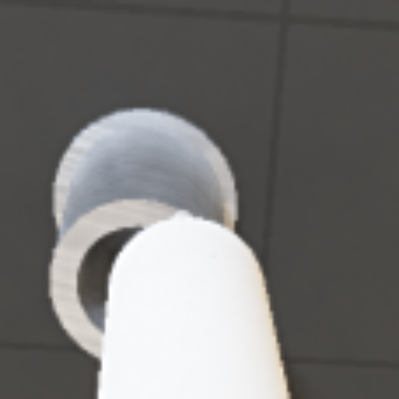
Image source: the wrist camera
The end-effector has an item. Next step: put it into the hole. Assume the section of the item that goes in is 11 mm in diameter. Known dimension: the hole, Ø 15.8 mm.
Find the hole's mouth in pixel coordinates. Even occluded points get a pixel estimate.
[138, 287]

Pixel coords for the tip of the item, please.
[182, 219]

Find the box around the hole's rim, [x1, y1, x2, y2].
[76, 227, 200, 345]

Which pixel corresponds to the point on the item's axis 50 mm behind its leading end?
[191, 377]

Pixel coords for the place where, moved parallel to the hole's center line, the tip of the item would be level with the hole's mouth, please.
[182, 213]

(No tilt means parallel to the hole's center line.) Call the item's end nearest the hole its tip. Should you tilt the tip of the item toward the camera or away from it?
toward

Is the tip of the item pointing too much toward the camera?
No

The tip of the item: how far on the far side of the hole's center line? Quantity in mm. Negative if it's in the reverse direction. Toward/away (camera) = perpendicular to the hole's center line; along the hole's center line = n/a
-10.0

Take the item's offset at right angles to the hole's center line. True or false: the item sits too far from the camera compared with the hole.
False
